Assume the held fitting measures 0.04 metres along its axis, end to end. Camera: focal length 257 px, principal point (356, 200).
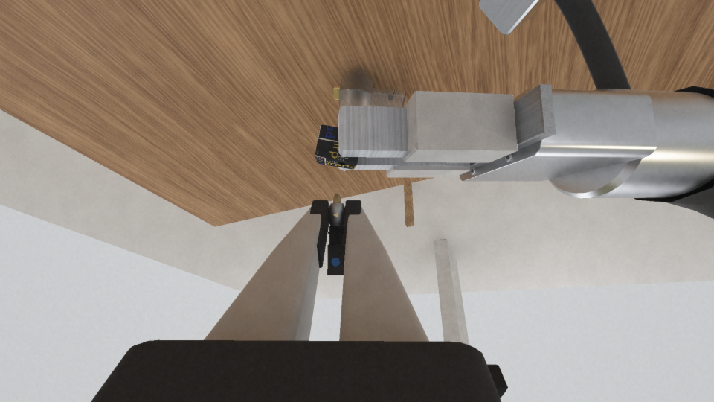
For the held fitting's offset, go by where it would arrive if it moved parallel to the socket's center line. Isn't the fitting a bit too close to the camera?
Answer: Yes
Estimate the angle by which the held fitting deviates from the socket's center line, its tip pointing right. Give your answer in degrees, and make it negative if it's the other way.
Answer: -8.4
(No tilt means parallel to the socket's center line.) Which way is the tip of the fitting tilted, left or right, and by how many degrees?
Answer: Left, 8.4 degrees
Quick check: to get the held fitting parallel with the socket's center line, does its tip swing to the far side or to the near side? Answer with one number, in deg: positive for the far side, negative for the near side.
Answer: +0.3
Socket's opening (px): (342, 163)
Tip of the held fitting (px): (337, 194)
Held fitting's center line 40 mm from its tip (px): (336, 273)
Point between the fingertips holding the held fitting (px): (337, 210)
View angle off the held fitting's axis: 82.7 degrees
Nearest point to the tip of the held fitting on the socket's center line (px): (337, 195)
